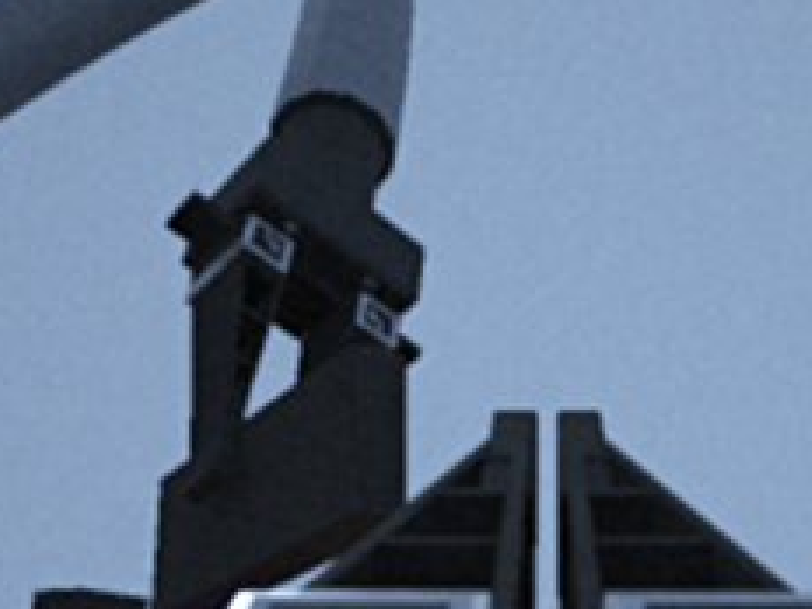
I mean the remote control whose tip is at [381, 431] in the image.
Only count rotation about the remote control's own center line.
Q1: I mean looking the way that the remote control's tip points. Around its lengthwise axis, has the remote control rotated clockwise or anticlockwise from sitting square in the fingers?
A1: clockwise
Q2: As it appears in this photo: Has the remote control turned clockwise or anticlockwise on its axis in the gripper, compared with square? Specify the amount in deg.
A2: 18.3° anticlockwise
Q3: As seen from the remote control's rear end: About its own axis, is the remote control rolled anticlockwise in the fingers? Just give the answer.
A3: no
